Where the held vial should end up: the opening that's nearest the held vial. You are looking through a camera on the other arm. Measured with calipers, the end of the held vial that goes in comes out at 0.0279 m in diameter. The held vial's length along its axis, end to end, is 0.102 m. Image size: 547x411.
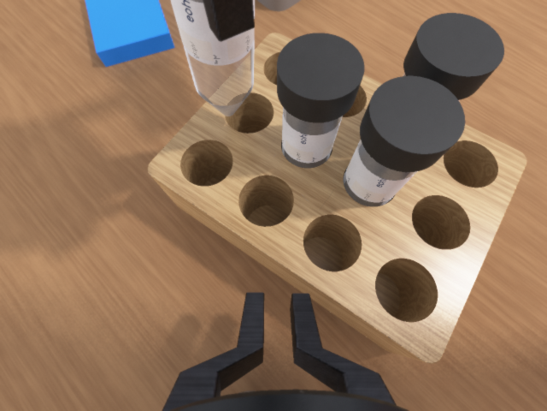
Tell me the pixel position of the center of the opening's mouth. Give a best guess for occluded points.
(249, 112)
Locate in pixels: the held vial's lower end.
(228, 110)
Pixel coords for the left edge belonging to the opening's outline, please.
(224, 116)
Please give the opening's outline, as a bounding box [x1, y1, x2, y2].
[224, 92, 273, 133]
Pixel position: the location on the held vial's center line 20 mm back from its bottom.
(225, 87)
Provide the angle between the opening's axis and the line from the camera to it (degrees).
38
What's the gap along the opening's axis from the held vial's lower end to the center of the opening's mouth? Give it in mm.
9.7 mm
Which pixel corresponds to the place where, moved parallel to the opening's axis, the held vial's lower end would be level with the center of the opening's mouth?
(230, 121)
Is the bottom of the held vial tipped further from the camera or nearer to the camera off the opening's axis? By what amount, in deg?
5° further
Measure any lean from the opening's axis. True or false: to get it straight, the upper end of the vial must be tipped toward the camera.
False
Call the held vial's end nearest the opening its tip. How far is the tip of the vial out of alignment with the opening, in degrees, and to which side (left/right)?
3 degrees, left
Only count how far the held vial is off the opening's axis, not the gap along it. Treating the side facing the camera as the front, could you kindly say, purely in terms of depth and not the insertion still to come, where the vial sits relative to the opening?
In front of it
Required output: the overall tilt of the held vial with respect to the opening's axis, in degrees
6
